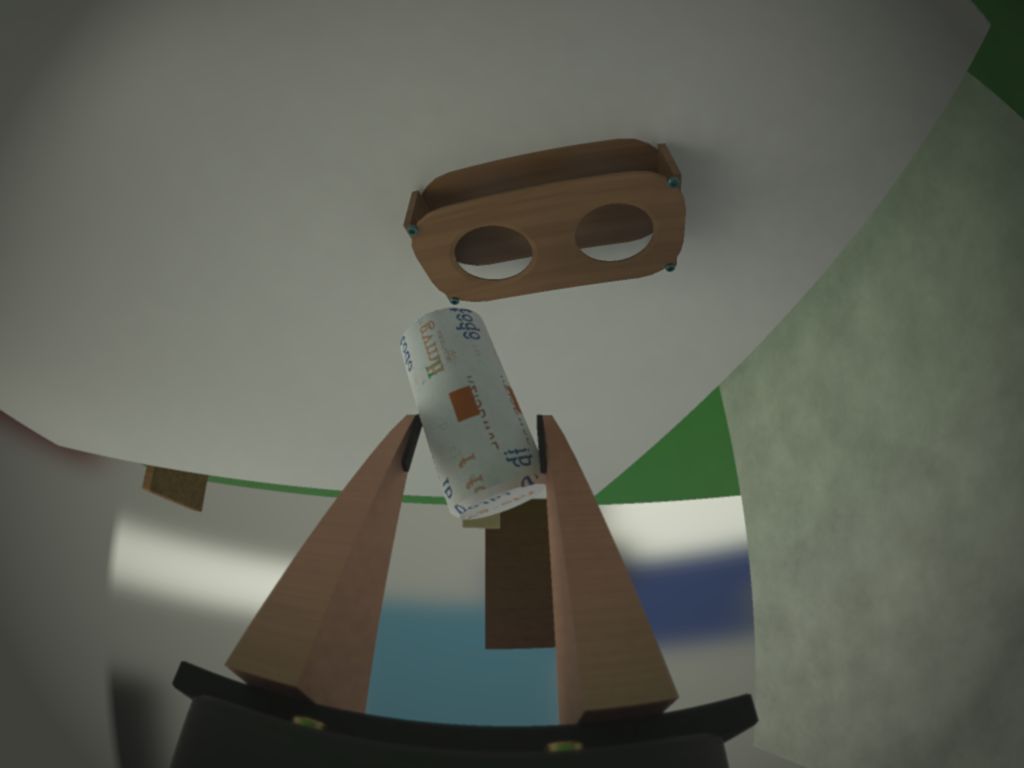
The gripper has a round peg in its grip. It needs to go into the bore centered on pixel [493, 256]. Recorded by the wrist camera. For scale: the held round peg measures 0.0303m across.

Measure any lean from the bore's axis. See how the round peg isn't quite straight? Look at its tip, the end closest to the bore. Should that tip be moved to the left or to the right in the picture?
Right
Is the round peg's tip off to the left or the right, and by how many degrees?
The left, 20.1°
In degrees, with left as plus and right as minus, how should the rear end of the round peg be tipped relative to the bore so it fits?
+20.1°
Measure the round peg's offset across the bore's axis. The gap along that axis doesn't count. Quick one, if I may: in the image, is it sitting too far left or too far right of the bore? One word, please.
left
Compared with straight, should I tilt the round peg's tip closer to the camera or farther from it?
Closer to the camera.
